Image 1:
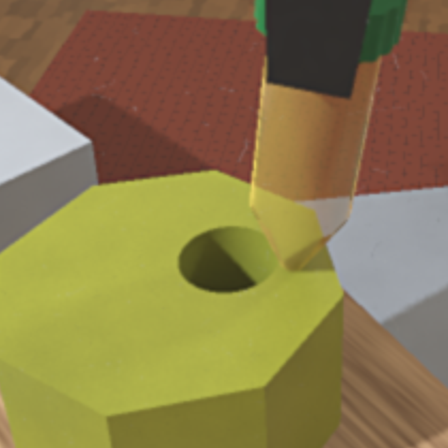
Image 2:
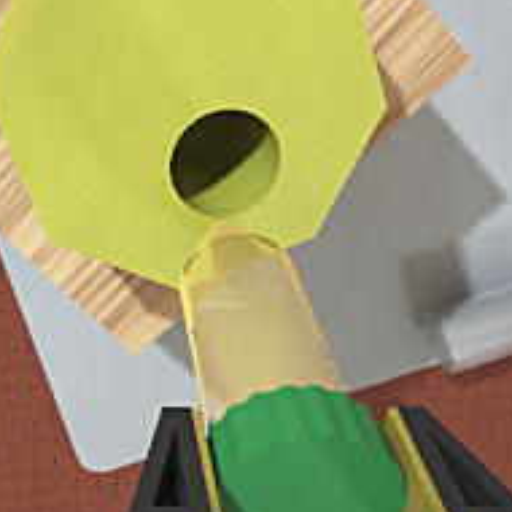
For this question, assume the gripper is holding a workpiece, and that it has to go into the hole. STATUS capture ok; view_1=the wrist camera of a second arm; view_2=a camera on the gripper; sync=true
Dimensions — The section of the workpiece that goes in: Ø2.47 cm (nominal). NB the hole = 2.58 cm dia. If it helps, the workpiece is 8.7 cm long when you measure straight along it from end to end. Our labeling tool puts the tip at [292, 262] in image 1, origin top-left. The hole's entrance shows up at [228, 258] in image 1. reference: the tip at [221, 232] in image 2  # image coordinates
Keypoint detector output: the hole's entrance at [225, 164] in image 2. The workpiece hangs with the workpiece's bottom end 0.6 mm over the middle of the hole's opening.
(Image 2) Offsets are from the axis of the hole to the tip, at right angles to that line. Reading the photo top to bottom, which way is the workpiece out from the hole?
Toward the bottom

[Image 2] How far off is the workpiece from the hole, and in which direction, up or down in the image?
16.7 mm down

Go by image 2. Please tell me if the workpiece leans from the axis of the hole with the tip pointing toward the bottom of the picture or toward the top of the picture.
Up

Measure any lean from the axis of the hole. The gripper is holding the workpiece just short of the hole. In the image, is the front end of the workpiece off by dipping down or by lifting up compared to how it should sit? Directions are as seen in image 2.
up
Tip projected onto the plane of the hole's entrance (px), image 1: [292, 264]
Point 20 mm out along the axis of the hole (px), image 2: [250, 193]
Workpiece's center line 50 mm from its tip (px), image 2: [261, 363]
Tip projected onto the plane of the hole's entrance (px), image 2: [220, 231]
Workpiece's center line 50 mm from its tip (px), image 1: [314, 115]
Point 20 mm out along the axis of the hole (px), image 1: [224, 197]
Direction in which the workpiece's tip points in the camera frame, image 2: [0.00, -0.49, 0.87]
